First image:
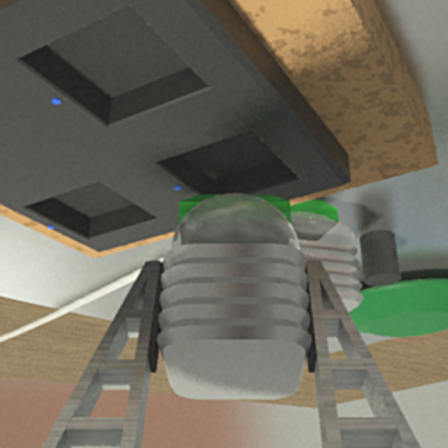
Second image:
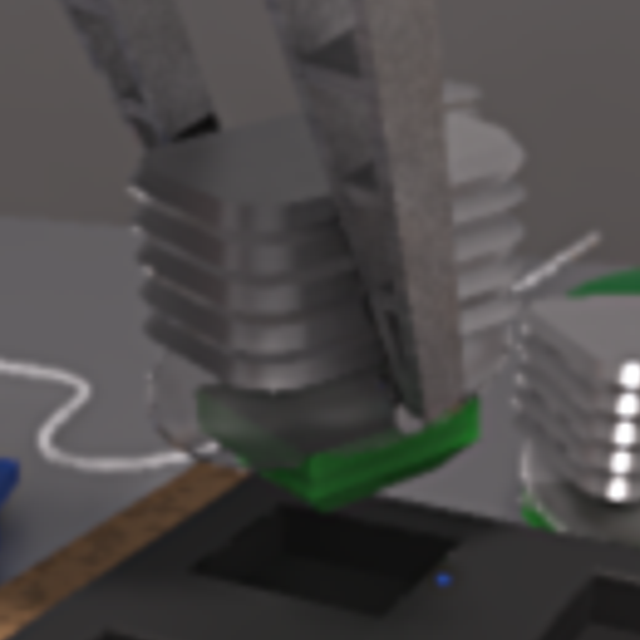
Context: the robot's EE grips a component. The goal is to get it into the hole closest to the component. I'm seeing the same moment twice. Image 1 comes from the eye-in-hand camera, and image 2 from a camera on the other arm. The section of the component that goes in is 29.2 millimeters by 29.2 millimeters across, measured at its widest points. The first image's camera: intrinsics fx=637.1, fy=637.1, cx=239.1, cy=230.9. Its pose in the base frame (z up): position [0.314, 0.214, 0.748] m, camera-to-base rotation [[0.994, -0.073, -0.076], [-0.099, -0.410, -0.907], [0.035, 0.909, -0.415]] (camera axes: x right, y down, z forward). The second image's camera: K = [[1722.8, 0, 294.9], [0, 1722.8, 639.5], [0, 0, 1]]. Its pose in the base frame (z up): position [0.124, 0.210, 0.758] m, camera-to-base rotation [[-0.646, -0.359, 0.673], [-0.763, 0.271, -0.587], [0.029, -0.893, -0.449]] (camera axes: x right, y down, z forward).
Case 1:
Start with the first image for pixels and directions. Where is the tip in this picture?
(235, 215)

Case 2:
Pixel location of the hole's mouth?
(230, 171)

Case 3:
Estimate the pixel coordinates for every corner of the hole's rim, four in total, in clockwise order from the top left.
(157, 162), (251, 131), (298, 178), (212, 203)

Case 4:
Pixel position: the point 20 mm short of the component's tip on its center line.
(235, 277)

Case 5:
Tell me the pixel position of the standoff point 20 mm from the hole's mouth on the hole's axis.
(232, 233)

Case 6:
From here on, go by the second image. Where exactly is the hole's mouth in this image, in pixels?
(328, 555)

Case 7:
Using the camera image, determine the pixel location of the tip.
(338, 466)

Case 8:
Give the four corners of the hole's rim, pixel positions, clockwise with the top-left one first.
(188, 571), (283, 502), (460, 541), (380, 616)

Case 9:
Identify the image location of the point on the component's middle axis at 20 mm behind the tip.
(333, 337)

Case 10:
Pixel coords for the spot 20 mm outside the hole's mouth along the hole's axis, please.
(333, 428)

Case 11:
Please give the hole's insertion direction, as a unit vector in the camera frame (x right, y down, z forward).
[-0.03, 0.89, 0.45]

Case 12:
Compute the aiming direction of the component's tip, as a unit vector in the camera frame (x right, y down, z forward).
[0.05, 0.84, 0.53]

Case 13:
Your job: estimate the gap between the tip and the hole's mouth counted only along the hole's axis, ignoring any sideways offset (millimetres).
13.5 mm

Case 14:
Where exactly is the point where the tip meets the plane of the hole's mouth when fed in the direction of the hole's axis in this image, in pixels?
(335, 550)

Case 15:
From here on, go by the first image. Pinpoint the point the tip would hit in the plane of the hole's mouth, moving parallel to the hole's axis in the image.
(233, 174)

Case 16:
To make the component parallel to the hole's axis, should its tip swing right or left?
left

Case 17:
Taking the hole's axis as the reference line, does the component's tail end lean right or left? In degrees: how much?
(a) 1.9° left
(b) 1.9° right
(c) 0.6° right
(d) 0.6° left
a

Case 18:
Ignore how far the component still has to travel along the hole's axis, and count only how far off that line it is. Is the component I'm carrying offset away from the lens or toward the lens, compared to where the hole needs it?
It's offset away from the lens.

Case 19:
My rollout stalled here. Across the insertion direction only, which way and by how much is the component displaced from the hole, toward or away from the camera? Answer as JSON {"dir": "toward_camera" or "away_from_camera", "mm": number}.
{"dir": "away_from_camera", "mm": 2.0}

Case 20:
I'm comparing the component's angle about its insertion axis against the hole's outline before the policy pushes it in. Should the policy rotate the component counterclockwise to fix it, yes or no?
Yes.

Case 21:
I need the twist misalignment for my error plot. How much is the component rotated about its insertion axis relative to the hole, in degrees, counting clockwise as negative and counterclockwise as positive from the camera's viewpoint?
-29.1°

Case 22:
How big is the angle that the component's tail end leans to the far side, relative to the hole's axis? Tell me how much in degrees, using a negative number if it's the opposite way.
-7.0

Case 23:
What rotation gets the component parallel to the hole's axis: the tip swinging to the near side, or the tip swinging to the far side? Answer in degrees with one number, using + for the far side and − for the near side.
-7.0

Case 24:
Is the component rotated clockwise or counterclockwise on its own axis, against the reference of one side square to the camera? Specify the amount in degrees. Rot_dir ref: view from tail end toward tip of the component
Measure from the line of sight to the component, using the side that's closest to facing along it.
counterclockwise, 0.5°

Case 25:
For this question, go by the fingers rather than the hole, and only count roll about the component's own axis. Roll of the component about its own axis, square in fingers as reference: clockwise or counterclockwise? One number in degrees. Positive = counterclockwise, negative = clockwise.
0.0

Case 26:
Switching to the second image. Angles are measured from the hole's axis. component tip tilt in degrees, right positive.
4.4

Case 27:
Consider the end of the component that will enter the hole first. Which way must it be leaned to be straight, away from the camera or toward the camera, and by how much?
Toward the camera, 5.8°

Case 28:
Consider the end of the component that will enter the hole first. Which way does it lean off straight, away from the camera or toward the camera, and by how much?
Away from the camera, 5.8°
